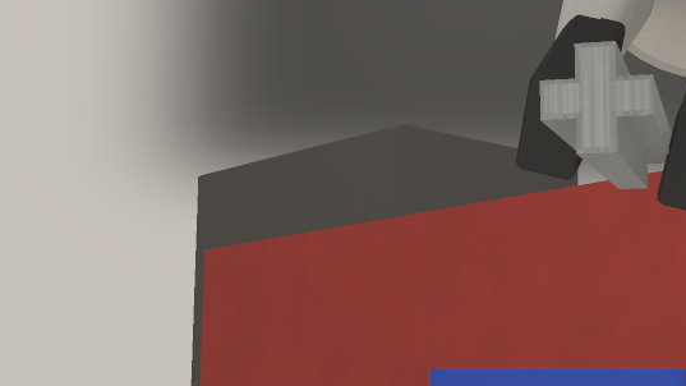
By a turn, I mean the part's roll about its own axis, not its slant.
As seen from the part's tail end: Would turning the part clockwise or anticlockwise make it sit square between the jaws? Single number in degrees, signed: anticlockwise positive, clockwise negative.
16

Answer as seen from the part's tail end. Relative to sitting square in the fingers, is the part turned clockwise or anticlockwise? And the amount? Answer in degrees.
16° clockwise

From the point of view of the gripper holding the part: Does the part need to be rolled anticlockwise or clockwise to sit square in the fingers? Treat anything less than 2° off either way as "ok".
anticlockwise

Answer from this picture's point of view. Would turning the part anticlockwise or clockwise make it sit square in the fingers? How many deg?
16° clockwise
